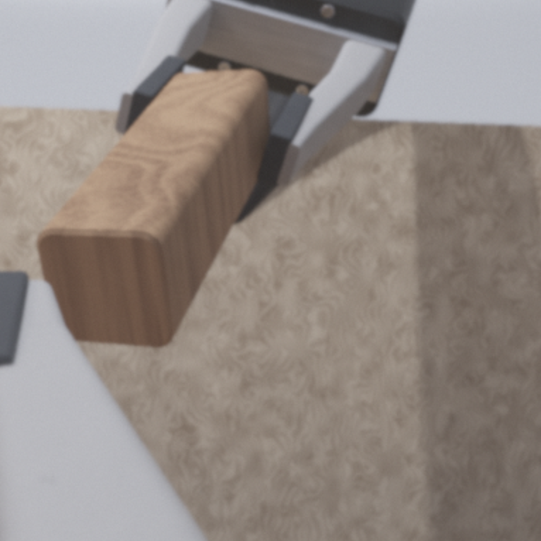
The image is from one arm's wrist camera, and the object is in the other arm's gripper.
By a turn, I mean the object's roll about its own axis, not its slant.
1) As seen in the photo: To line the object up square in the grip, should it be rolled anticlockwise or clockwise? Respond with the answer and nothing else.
clockwise
